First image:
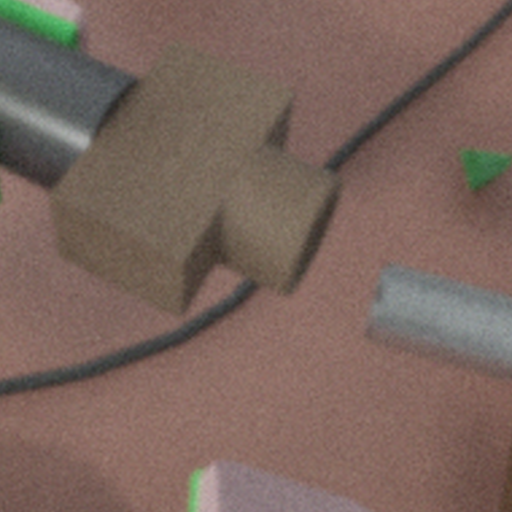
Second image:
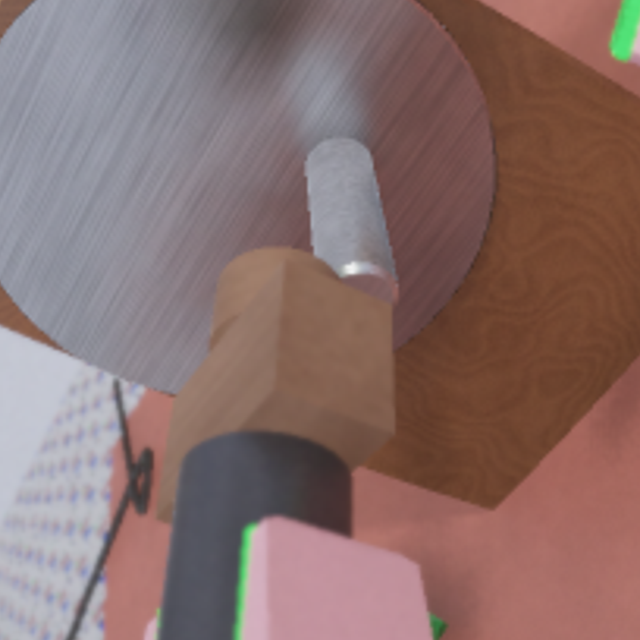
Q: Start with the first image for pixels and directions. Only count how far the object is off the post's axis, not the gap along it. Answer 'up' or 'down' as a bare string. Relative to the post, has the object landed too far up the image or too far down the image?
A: up

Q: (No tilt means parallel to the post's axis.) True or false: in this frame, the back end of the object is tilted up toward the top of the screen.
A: True

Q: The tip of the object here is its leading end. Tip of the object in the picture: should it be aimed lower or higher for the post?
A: higher

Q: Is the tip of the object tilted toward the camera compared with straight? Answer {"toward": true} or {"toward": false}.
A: {"toward": true}

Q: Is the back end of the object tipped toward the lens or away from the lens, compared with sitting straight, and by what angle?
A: Away from the lens, 5°

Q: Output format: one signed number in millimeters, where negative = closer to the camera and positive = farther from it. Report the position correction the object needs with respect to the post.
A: 12.9

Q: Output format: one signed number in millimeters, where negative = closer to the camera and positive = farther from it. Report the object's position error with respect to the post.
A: -12.9

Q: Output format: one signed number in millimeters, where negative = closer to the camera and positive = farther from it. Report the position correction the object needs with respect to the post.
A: 12.9
